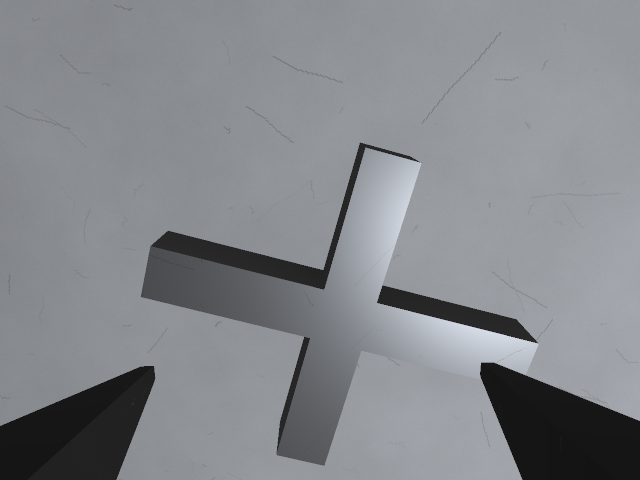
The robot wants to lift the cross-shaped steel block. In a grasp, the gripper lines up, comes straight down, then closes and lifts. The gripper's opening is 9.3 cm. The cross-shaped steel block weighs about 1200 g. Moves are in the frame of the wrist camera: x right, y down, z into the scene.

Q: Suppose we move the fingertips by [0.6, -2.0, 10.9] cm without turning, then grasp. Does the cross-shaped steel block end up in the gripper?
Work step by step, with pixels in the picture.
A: Open fingertips: [238, 275] and [424, 273]
Their height above the table: -2.2 cm
Way in: a finger hits the cross-shaped steel block at [222, 316].
Answer: No

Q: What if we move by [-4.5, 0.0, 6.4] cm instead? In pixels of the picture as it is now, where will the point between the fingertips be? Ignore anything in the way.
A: [210, 330]

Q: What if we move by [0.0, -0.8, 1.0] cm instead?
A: [318, 335]

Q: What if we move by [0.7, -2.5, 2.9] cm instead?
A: [339, 275]

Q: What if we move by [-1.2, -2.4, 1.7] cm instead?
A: [281, 282]

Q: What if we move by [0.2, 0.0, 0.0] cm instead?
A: [324, 370]

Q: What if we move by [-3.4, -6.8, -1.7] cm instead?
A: [183, 117]

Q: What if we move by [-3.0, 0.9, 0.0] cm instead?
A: [213, 403]

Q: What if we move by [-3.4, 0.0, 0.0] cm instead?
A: [199, 370]
